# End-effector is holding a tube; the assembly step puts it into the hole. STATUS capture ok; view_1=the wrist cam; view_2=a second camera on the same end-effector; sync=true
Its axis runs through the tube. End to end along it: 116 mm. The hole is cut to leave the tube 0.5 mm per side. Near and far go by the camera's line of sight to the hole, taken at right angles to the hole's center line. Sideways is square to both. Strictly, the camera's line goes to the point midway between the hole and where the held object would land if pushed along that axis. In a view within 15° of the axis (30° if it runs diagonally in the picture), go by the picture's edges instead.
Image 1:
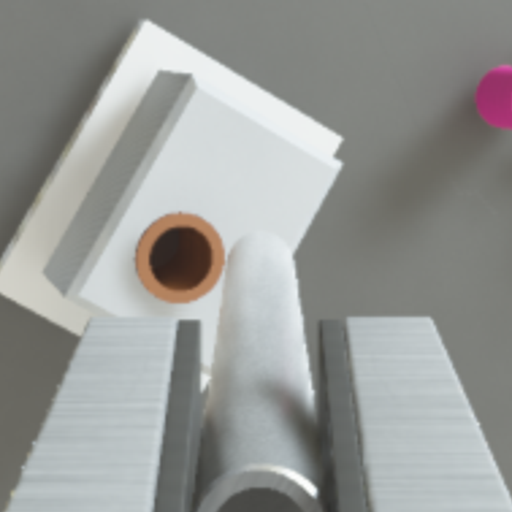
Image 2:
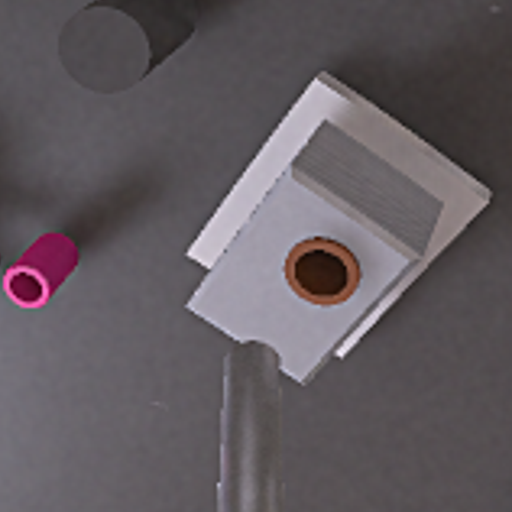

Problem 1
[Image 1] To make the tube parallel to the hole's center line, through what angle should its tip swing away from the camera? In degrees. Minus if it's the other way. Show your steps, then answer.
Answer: Tip at [260, 265]
50 mm back along its center line: [260, 335]
If it were straight, that would be at [390, 335]
The difference has a component of 106.5 px closer to the camera
At about 9.02 px/mm, that's 106.5 / 9.02 = 11.8 mm
Its rear end leans asin(11.8 / 50) = 14° that way, so its tip points farther from the camera
So: -14
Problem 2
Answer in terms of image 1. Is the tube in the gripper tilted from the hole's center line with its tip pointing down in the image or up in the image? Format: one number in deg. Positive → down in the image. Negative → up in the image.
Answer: -8
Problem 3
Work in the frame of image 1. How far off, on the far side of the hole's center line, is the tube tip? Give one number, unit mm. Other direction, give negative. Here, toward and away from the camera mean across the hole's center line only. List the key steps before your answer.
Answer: Image 1: tip at [260, 265], hole at [181, 258]
Image 2: tip at [252, 363], hole at [321, 273]
Let g be the gap along the axis, d the offset away from image 1's camera, and s the offset downward in image 1
s ≈ -4.8 mm
In image 1 it looks 9.5 mm out along the axis: 0.27 g + 0.96 d + 0.04 s = 9.5
In image 2 it looks 18.4 mm out along the axis: 0.52 g - 0.16 d - 0.84 s = 18.4
Solving: g = 28.3 mm, d = 2.1 mm
So: 2.1
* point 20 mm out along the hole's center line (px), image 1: [213, 279]
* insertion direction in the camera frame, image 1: [-0.27, 0.00, 0.96]
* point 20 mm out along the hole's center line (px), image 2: [292, 327]
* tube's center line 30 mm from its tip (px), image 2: [251, 477]
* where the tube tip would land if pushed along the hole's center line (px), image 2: [296, 283]
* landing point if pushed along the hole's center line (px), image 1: [209, 237]
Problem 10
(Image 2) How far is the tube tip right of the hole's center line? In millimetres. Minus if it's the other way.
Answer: -3.0
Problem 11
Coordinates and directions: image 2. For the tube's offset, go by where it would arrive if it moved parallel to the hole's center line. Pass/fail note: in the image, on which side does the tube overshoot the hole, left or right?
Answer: Left
